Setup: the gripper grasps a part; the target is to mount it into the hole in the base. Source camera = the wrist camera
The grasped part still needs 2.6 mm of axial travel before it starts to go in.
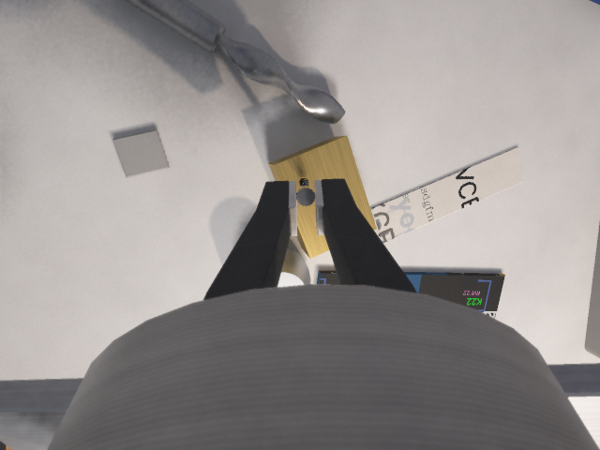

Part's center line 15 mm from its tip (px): (305, 190)
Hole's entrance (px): (303, 182)
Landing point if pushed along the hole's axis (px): (303, 181)
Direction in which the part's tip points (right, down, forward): [0.01, -0.33, 0.94]
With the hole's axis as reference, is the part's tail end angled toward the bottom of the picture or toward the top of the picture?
Down
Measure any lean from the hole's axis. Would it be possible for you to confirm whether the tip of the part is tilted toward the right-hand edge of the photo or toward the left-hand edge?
It is tilted toward the right-hand edge.
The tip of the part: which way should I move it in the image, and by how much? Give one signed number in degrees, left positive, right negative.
13.4°
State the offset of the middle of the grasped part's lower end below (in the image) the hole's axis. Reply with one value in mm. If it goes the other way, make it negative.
-0.3
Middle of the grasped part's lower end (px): (305, 182)
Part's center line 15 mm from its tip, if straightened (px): (314, 185)
